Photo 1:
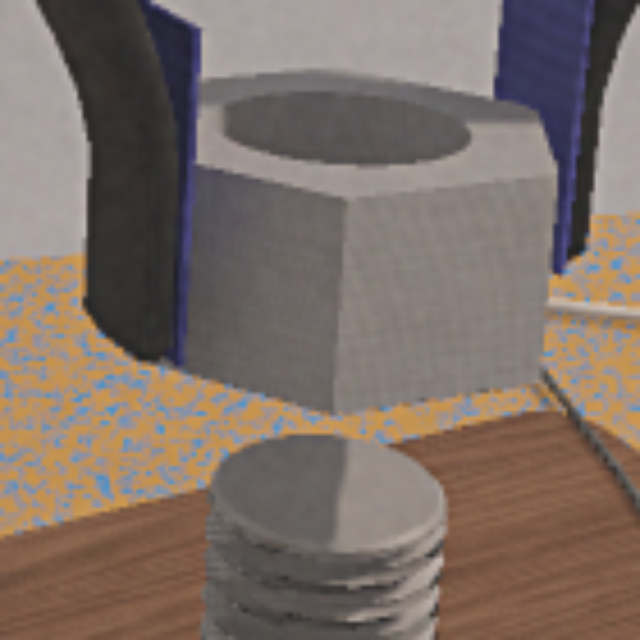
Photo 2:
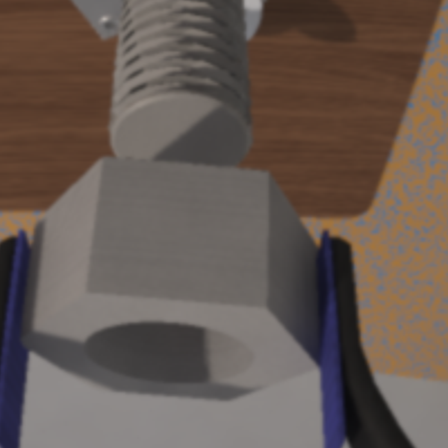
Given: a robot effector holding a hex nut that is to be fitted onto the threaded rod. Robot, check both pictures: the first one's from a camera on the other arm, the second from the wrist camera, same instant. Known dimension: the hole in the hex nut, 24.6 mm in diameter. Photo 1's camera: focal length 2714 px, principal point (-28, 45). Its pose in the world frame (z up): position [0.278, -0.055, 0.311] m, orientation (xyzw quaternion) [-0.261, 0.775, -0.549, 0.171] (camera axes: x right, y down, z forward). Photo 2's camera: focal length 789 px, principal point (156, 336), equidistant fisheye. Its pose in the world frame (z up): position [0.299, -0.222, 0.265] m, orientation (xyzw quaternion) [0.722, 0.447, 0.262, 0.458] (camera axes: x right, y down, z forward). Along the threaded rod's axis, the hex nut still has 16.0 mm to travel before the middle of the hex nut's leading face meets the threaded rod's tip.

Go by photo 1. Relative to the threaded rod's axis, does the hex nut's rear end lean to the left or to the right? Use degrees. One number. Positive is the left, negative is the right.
+0.3

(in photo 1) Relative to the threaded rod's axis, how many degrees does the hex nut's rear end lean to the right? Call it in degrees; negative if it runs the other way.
-0.3

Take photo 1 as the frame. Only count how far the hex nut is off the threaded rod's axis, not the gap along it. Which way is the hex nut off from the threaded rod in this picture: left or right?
left

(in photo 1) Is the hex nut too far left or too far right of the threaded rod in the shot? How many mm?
Left, 1.1 mm

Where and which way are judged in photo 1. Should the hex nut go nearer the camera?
Yes

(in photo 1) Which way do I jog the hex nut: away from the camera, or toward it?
toward

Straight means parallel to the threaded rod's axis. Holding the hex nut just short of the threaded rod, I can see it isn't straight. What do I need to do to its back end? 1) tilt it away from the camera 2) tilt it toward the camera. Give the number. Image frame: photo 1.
2
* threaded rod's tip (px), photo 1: (327, 486)
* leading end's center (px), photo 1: (327, 329)
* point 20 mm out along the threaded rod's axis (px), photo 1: (341, 300)
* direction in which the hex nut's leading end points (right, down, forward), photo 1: [-0.03, 0.97, 0.26]
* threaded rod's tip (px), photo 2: (180, 144)
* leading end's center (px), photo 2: (177, 232)
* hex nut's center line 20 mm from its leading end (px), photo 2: (168, 352)
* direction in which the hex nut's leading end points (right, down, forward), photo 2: [0.08, -0.92, 0.37]
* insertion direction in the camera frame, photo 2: [0.03, -0.90, 0.44]
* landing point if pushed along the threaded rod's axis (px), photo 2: (179, 152)
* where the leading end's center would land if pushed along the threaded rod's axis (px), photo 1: (317, 476)
